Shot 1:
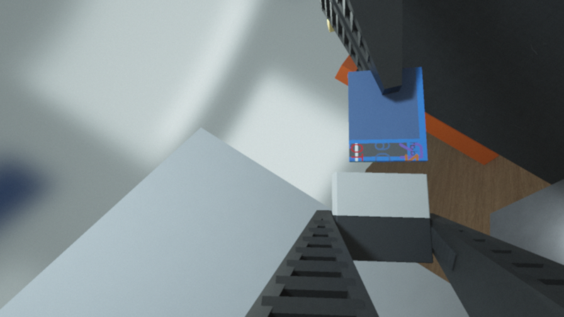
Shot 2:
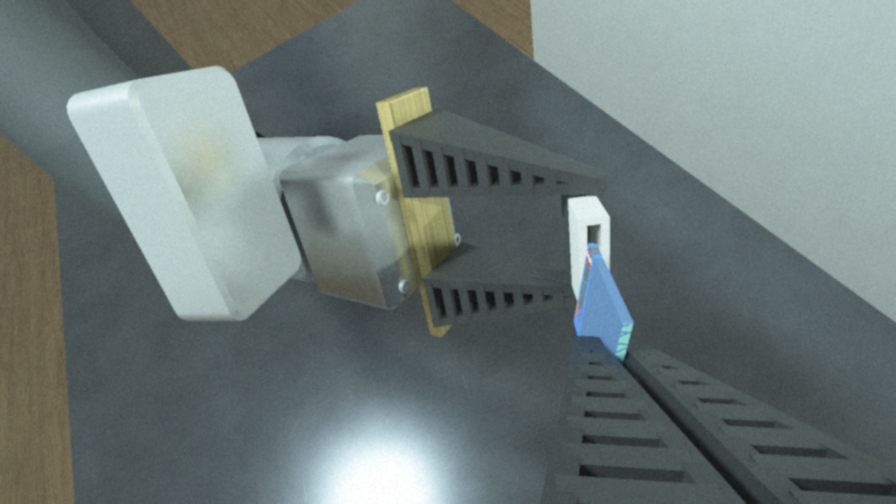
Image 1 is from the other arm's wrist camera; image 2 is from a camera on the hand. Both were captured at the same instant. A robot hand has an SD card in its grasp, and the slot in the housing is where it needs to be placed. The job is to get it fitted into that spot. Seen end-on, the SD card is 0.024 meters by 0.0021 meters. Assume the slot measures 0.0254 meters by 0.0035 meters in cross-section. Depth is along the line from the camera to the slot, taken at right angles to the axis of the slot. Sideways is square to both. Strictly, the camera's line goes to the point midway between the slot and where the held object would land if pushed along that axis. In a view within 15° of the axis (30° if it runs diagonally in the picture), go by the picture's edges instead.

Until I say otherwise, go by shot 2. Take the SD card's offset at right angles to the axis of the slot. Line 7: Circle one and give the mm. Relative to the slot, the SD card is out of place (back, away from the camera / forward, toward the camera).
Back, away from the camera, 0.9 mm
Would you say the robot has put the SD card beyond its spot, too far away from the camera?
Yes
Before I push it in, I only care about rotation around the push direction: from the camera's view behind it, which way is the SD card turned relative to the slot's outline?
Clockwise
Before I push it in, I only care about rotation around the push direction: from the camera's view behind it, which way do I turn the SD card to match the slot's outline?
Counterclockwise
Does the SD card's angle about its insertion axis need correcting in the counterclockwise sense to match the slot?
Yes.
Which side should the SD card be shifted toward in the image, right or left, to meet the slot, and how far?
Right, 4.0 mm
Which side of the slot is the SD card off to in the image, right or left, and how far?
Left, 4.0 mm
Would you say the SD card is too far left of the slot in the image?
Yes
